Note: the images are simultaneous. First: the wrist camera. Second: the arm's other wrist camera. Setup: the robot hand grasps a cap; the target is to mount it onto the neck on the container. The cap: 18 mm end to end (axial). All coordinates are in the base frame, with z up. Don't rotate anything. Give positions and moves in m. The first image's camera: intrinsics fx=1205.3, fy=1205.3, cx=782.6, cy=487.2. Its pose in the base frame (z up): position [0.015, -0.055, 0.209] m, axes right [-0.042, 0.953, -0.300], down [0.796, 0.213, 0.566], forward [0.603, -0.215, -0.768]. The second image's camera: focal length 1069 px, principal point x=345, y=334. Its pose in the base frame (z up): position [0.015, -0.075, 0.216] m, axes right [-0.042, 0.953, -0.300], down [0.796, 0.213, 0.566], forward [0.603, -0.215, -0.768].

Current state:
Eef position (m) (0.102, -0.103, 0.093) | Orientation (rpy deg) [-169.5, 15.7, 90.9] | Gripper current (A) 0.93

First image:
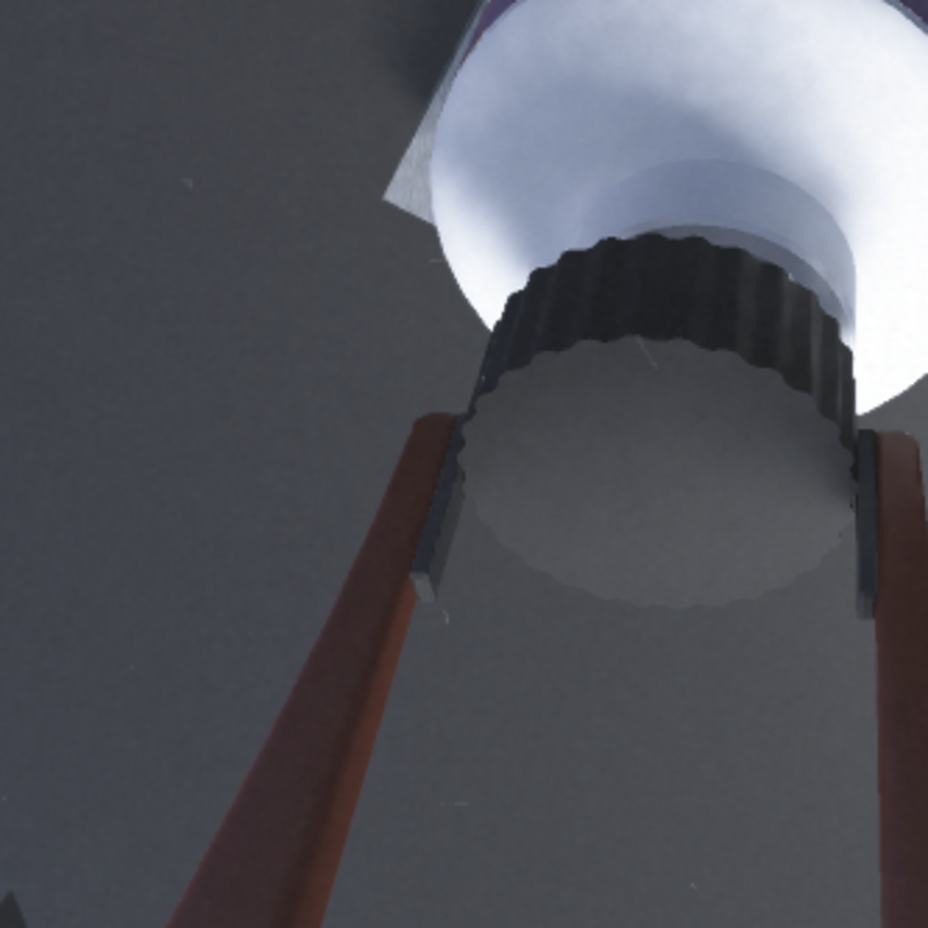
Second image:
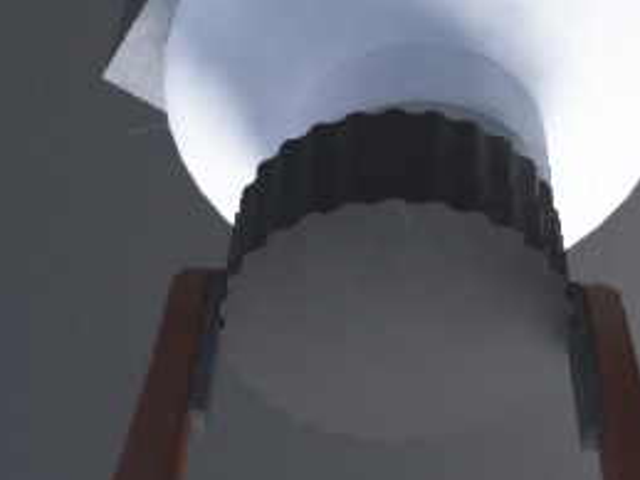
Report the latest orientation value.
[-169.5, 15.7, 90.9]
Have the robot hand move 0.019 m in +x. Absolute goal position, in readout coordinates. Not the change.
(0.121, -0.103, 0.093)
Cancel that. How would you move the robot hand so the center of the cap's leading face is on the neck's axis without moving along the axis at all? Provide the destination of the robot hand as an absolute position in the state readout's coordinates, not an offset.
(0.103, -0.100, 0.092)
